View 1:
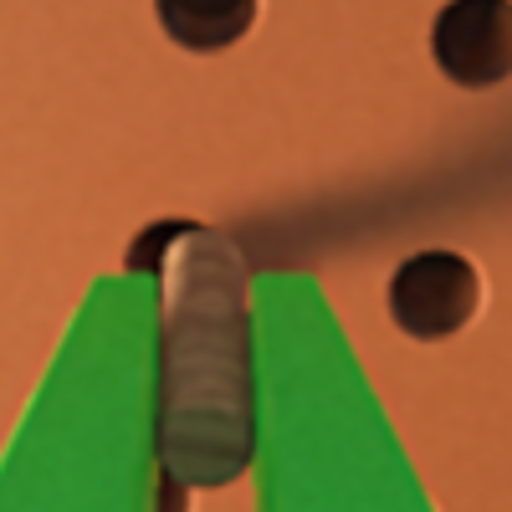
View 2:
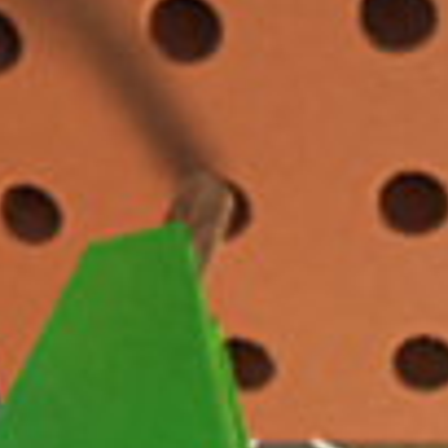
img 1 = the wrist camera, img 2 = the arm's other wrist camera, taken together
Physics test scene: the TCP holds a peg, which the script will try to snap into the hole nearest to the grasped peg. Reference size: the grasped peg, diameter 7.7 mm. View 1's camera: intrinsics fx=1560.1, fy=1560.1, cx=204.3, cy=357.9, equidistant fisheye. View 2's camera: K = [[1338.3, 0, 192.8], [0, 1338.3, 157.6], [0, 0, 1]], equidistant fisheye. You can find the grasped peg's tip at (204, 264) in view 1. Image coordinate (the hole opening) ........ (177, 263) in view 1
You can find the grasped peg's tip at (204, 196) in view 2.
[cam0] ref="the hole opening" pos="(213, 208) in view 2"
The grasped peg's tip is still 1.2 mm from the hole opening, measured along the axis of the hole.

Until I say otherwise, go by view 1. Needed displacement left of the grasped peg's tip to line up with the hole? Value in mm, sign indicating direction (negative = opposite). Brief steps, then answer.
Tip at (204, 264), hole at (177, 263)
Gap along the axis ≈ 1.2 mm
Pushed straight in, it lands at (204, 261)
Its miss has a component of 27.6 px right
Scale that way ≈ 9.99 px/mm
Offset = 27.6 / 9.99 = 2.8 mm
Answer: 2.8
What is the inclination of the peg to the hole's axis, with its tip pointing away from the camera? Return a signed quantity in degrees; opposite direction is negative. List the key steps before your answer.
Tip at (204, 264)
30 mm back along its center line: (204, 382)
If it were straight, that would be at (204, 382)
The difference has a component of 0.0 px toward the camera
At about 11.31 px/mm, that's 0.0 / 11.31 = 0.0 mm
Its back end leans asin(0.0 / 30) = 0° that way
Answer: 0
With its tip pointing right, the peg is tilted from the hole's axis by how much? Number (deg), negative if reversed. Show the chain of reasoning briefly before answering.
Tip at (204, 264)
30 mm back along its center line: (204, 382)
If it were straight, that would be at (204, 382)
The difference has a component of 0.0 px right
At about 12.29 px/mm, that's 0.0 / 12.29 = 0.0 mm
Its back end leans asin(0.0 / 30) = 0° that way
Answer: 0
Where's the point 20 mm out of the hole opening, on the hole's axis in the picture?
(173, 336)
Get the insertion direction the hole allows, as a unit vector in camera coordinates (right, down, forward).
[0.00, -0.38, 0.93]
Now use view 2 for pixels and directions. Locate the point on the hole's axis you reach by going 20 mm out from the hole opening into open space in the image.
(183, 295)
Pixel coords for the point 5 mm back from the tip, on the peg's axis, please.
(197, 216)
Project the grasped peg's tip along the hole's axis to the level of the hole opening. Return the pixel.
(206, 191)
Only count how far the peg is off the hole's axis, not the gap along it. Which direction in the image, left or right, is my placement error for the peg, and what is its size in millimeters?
Left, 1.7 mm
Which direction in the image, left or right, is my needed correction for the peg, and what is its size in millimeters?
Right, 1.7 mm
